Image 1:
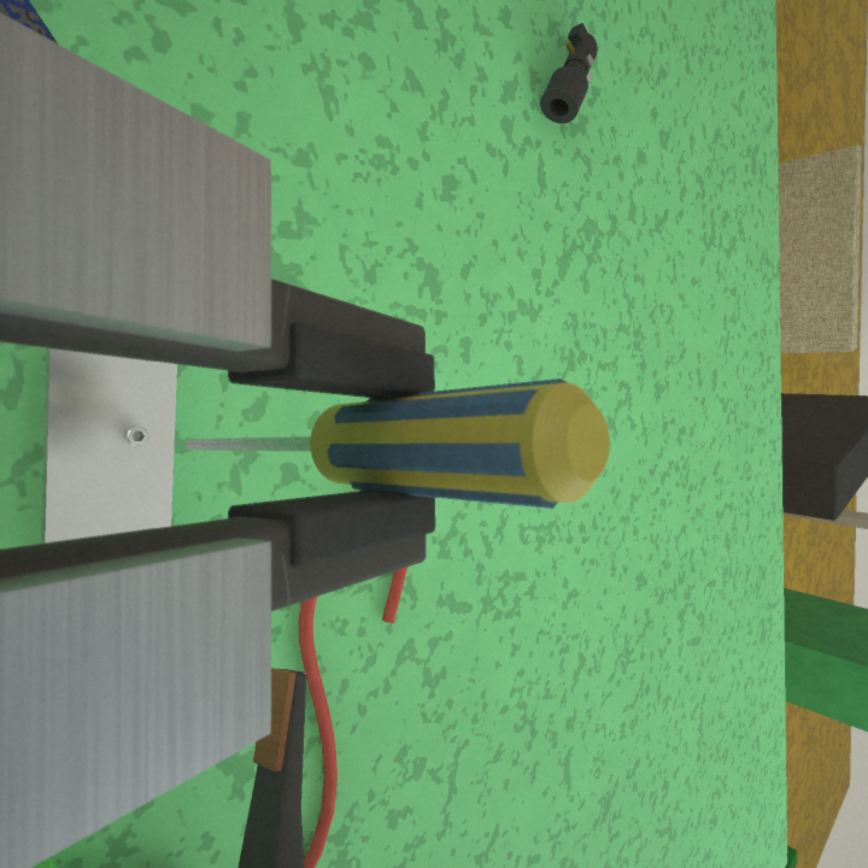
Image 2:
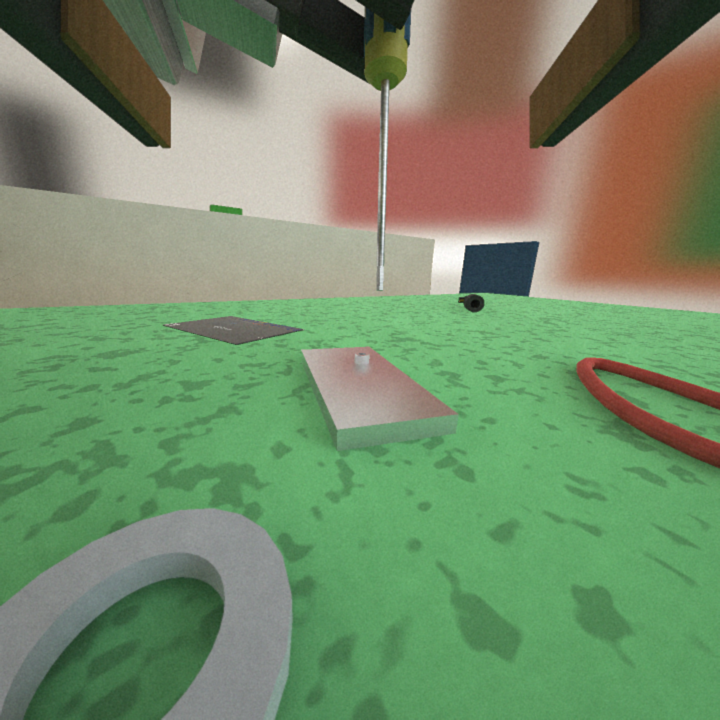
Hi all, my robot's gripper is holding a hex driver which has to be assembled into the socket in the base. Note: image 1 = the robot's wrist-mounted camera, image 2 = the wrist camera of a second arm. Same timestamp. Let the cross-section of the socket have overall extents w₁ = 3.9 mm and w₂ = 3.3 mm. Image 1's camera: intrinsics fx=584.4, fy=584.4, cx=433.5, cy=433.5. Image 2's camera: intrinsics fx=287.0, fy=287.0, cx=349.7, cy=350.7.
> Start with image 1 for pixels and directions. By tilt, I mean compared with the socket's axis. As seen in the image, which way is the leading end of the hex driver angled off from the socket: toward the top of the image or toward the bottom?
bottom
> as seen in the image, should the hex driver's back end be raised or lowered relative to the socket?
it should be lowered.
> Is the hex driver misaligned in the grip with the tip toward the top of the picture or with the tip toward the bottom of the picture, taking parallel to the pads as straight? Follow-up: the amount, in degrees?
0.0°
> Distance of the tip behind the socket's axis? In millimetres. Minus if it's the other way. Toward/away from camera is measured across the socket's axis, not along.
6.4
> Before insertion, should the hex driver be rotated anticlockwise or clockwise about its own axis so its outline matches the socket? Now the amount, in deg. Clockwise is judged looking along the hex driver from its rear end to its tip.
Unclear from this view: probably between 21.0° clockwise and 7.0° anticlockwise. A closer look or another angle would help.
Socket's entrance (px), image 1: x=138, y=436
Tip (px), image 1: x=190, y=444
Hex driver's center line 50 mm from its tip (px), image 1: x=270, y=444
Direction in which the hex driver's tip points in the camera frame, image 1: [-0.68, 0.01, 0.73]
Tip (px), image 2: x=379, y=290
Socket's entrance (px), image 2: x=362, y=353
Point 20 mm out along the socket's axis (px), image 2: x=364, y=309
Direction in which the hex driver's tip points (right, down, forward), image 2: [-0.01, 0.98, 0.18]
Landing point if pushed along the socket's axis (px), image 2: x=376, y=353
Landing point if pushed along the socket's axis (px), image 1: x=159, y=436
